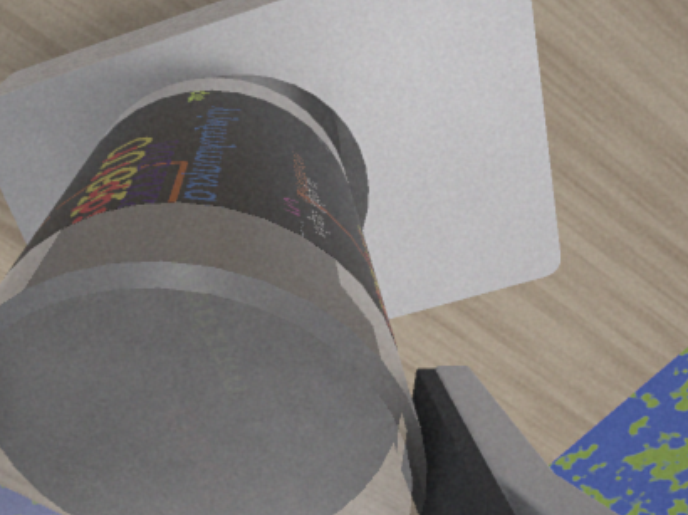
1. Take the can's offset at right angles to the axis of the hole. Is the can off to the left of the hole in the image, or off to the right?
It's off to the left.
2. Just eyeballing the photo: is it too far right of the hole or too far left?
It's too far left.
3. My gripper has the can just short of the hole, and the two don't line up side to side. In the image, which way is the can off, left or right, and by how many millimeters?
Left, 5.2 mm
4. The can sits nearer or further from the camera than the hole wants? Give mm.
Nearer, 3.4 mm.
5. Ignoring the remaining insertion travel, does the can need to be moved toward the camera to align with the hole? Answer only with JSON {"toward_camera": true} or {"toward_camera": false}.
{"toward_camera": false}
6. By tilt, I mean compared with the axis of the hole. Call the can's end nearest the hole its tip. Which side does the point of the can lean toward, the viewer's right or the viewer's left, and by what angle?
The viewer's right, 5.8°
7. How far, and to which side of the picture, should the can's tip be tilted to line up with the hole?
5.8° to the left
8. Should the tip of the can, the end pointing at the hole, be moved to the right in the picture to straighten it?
No
